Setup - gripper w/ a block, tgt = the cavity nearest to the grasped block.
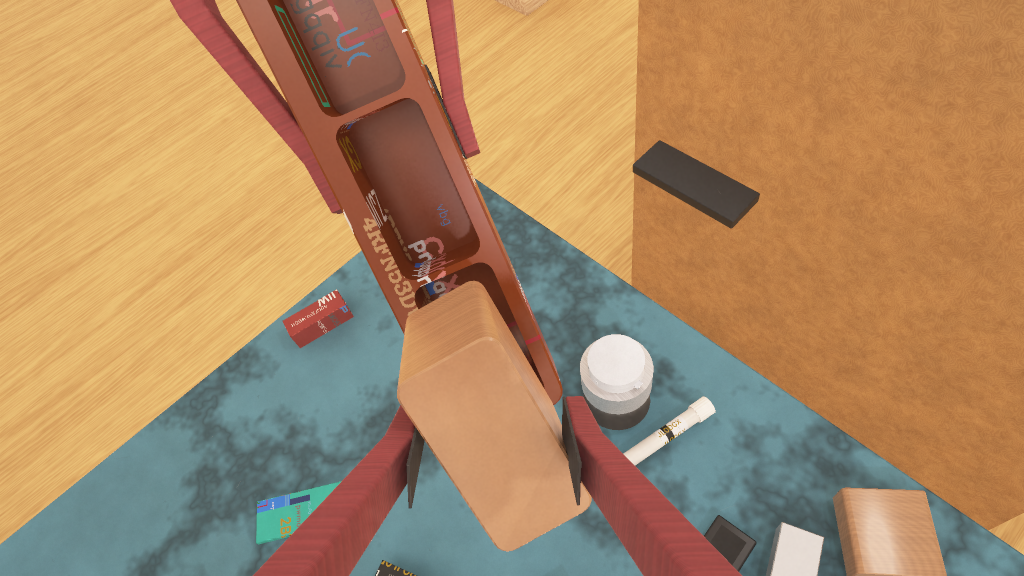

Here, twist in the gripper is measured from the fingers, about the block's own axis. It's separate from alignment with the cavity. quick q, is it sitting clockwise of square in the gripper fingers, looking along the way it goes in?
no
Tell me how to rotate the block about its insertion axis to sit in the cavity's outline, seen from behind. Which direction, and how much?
Clockwise, 6 degrees
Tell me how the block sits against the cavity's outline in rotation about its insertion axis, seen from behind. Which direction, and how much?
Counterclockwise, 6 degrees
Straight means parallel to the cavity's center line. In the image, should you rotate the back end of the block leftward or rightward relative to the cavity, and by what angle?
Leftward, 3°
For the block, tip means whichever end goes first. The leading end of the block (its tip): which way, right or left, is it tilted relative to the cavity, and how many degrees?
Left, 3°
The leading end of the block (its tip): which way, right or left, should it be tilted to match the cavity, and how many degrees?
Right, 3°
